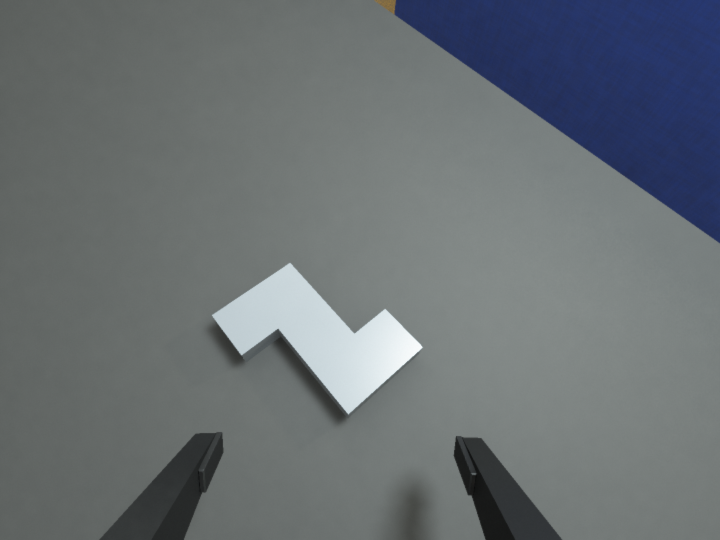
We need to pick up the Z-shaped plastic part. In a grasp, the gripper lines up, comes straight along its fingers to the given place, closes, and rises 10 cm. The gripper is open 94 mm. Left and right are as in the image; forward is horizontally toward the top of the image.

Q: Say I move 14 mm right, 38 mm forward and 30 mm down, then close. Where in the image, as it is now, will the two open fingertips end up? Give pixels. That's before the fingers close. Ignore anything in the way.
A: [277, 368] and [456, 372]

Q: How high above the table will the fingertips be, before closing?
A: 11 mm

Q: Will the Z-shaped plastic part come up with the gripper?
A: No
